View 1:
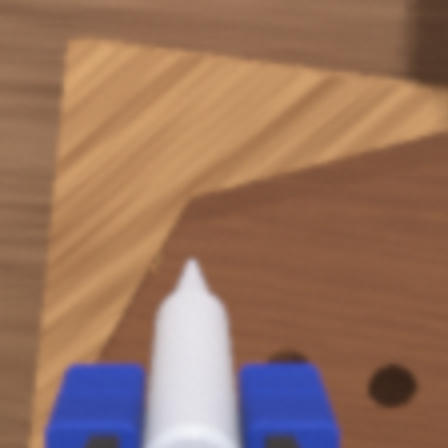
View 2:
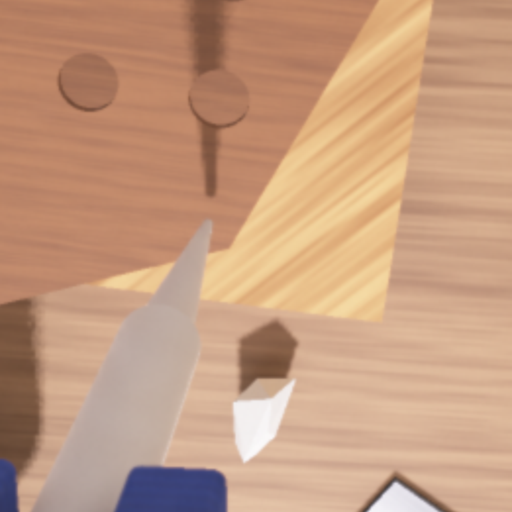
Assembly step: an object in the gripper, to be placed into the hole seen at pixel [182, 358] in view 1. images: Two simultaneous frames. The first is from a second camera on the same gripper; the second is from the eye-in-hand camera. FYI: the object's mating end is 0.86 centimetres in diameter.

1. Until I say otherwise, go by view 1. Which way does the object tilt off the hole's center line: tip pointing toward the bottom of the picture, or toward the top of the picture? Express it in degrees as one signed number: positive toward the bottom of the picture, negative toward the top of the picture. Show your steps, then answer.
Tip at [192, 264]
50 mm back along its center line: [192, 334]
If it were straight, that would be at [175, 329]
The difference has a component of 4.7 px toward the bottom of the picture
At about 6.15 px/mm, that's 4.7 / 6.15 = 0.8 mm
Its tail end leans asin(0.8 / 50) = 1° that way, so its tip points toward the top of the picture
Answer: -1
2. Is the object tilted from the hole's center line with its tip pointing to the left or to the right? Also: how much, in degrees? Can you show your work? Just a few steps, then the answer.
Tip at [192, 264]
50 mm back along its center line: [192, 334]
If it were straight, that would be at [175, 329]
The difference has a component of 16.6 px to the right
At about 6.36 px/mm, that's 16.6 / 6.36 = 2.6 mm
Its tail end leans asin(2.6 / 50) = 3° that way, so its tip points to the left
Answer: Left, 3°
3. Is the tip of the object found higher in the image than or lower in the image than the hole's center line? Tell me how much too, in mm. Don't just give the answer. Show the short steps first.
Tip at [192, 264], hole at [182, 358]
Gap along the axis ≈ 3.6 mm
Pushed straight in, it lands at [192, 260]
Its miss has a component of 98.1 px toward the top of the picture
Scale that way ≈ 4.74 px/mm
Offset = 98.1 / 4.74 = 20.7 mm
Answer: Higher, 20.7 mm
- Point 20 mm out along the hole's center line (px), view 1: [176, 388]
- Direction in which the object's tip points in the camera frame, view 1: [0.00, -0.30, 0.95]
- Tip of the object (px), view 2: [207, 223]
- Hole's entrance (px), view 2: [219, 99]
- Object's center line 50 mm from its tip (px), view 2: [150, 365]
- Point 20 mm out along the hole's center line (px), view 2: [207, 138]
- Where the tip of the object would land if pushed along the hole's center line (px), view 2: [209, 215]
